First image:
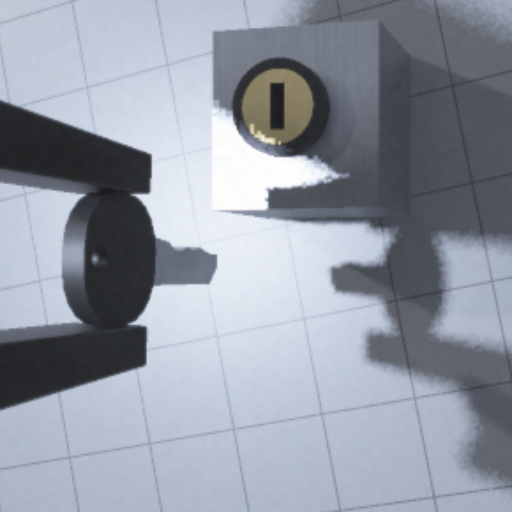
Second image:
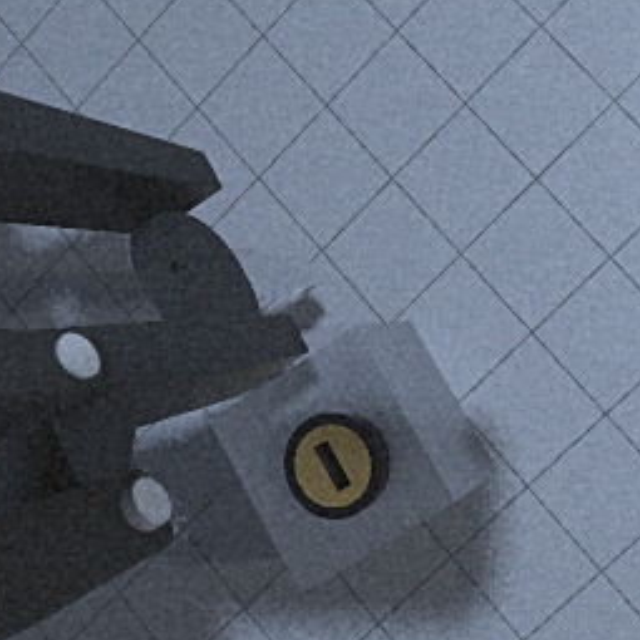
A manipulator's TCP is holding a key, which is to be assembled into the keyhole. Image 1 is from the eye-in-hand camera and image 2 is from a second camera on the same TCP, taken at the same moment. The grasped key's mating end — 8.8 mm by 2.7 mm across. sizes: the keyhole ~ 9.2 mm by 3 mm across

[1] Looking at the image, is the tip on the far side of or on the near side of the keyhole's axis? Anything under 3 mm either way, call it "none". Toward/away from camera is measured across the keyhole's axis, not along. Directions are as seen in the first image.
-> far side
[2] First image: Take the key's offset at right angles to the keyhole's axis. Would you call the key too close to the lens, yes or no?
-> No
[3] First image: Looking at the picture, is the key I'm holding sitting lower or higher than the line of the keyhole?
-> lower
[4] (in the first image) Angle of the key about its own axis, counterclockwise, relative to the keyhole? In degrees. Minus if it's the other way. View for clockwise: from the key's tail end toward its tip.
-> -1
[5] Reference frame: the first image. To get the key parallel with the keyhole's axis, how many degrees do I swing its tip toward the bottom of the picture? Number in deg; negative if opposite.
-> 0
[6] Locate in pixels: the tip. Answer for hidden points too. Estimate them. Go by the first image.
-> (210, 261)
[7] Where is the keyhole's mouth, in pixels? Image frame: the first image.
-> (277, 106)
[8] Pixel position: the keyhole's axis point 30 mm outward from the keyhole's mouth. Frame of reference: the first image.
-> (210, 72)
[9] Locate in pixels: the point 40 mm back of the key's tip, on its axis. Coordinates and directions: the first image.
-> (97, 258)
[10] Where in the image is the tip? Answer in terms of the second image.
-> (311, 281)
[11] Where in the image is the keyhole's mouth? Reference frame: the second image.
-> (332, 465)
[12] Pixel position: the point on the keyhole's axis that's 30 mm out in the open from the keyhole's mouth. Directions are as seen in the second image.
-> (245, 502)
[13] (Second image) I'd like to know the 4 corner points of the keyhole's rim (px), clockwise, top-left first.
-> (313, 447), (326, 439), (351, 484), (338, 492)
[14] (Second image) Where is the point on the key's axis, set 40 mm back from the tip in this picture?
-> (181, 280)
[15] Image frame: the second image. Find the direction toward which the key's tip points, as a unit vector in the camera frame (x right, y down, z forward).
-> [0.23, 0.02, 0.97]
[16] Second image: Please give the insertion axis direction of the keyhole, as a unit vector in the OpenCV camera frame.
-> [0.23, 0.02, 0.97]
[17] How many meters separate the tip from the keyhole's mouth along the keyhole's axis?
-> 0.0001 m
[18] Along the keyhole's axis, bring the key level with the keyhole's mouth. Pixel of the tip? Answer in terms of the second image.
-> (311, 281)
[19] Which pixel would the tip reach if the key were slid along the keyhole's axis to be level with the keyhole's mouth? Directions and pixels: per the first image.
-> (211, 261)
